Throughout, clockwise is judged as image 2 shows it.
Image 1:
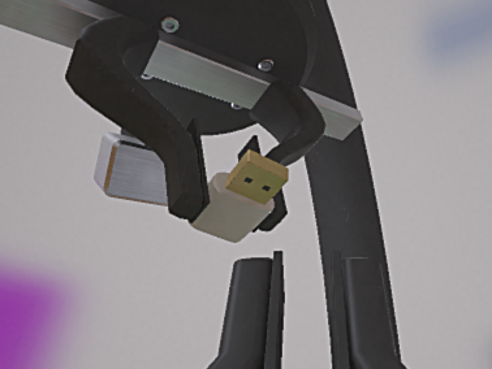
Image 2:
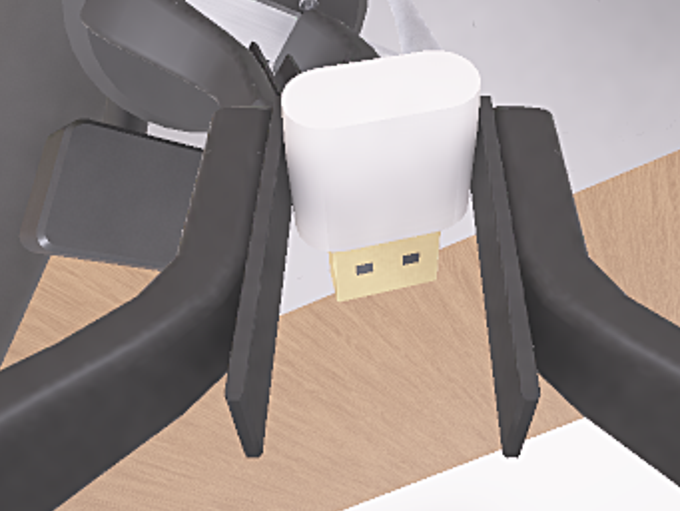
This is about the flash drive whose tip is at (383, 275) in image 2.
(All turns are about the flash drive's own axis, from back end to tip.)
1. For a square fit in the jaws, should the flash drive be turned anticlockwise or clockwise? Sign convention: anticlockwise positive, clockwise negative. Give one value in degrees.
-14

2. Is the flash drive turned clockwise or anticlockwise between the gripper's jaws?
Anticlockwise
